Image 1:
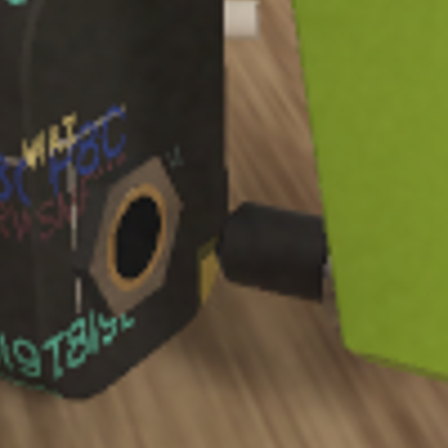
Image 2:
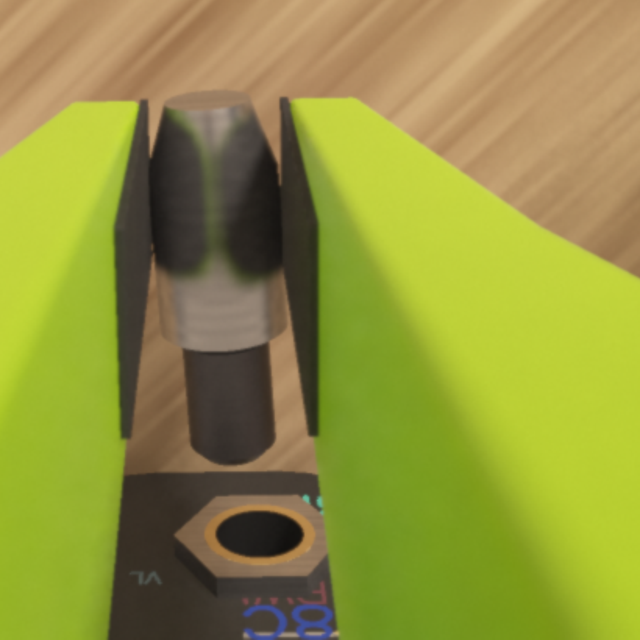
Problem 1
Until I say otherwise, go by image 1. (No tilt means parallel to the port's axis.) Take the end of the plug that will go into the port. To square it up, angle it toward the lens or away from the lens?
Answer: Away from the lens

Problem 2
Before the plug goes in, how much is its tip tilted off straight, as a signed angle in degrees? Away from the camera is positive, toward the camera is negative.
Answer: -3°

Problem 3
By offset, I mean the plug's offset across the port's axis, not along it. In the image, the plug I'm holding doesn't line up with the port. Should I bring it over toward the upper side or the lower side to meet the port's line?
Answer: lower

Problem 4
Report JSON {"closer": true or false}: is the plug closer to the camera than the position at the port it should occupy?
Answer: {"closer": false}
